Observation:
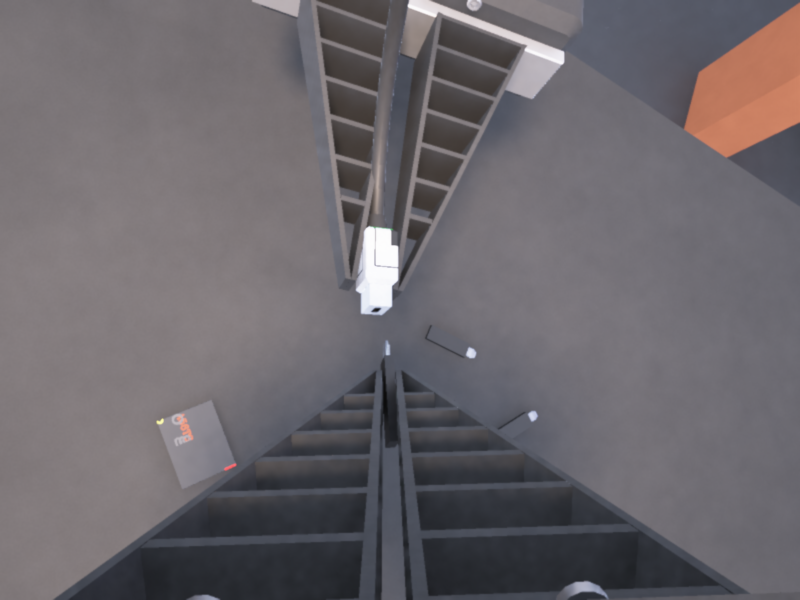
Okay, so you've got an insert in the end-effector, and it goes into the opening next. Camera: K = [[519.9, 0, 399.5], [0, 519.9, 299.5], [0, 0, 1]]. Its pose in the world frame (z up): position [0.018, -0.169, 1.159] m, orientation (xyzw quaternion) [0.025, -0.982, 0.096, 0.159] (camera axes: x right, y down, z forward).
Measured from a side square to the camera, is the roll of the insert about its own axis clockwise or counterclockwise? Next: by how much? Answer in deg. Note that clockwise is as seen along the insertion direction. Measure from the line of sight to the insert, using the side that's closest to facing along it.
clockwise, 10°

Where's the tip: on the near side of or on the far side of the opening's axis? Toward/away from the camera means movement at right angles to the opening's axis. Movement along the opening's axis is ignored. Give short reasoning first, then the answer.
Tip at (385, 342), opening at (376, 310)
Gap along the axis ≈ 9.2 mm
Pushed straight in, it lands at (385, 312)
Its miss has a component of 2.7 px to the far side
Scale that way ≈ 0.84 px/mm
Offset = 2.7 / 0.84 = 3.2 mm
Answer: far side

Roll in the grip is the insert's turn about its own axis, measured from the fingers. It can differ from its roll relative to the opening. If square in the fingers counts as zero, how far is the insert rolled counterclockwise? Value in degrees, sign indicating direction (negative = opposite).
-10

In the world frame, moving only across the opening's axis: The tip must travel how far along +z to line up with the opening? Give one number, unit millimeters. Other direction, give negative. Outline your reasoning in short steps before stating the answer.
Move right ≈ -2.9 mm, along [-0.96, -0.02, 0.28]
Move to the far side ≈ -3.2 mm, along [-0.28, 0.08, -0.96]
z: -2.9 × 0.28 + -3.2 × -0.96 = 2.3 mm
Answer: 2.3

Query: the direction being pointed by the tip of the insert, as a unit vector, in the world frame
[0.00, -0.96, -0.29]

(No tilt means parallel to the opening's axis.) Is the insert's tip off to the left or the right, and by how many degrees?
The left, 3°

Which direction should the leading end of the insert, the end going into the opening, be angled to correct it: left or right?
right

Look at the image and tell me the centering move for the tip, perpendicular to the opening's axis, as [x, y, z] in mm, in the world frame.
[3.7, -0.2, 2.3]

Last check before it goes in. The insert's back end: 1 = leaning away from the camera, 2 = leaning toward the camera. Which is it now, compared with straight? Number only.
2

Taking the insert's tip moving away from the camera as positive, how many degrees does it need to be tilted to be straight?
-11°

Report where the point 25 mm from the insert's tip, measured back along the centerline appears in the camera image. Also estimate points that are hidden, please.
(391, 426)

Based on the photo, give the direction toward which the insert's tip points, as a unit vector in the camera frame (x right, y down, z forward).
[-0.07, -0.89, 0.46]

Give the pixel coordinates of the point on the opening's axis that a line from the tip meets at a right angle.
(375, 340)

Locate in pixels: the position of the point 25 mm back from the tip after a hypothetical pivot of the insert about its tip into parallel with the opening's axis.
(385, 429)
